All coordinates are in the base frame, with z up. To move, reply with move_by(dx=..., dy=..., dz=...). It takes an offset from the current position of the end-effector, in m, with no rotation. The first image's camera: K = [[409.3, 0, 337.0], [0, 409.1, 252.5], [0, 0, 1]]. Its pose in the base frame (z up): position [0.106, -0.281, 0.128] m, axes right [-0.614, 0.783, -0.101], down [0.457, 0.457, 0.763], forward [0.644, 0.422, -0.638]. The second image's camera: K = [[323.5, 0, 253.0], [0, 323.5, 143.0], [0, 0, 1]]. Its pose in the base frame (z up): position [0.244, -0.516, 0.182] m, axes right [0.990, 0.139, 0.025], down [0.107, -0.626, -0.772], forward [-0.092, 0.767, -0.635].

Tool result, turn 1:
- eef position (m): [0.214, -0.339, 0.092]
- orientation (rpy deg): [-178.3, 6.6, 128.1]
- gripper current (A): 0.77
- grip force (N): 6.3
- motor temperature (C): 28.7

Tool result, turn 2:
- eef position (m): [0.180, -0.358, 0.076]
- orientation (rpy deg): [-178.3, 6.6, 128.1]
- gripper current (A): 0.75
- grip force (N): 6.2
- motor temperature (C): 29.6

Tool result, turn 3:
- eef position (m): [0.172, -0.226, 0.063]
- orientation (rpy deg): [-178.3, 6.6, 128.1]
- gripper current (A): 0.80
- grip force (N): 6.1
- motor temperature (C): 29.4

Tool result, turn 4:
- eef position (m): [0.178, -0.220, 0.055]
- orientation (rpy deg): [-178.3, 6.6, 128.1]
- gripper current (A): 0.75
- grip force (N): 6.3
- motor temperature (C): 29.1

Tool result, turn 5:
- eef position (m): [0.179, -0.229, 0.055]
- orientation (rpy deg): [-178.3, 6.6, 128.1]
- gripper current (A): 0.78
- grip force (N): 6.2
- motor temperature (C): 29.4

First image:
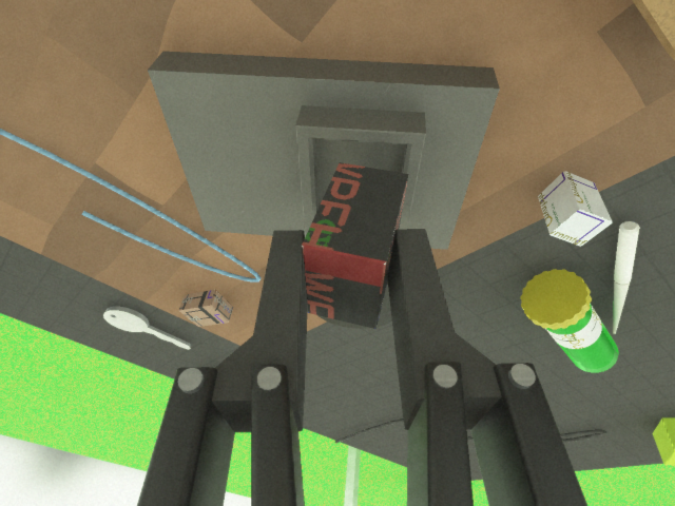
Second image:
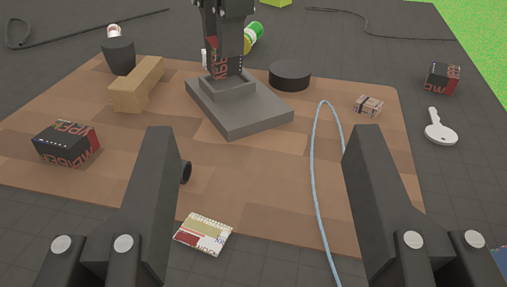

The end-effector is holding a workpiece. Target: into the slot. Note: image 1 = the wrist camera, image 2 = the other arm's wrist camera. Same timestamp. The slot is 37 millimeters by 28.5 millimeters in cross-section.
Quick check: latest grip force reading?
6.2 N
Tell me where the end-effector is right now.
[0.179, -0.229, 0.055]
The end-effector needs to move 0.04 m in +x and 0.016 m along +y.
move_by(dx=0.040, dy=0.016, dz=0.000)
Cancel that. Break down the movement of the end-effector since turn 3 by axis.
[0.007, -0.003, -0.008]
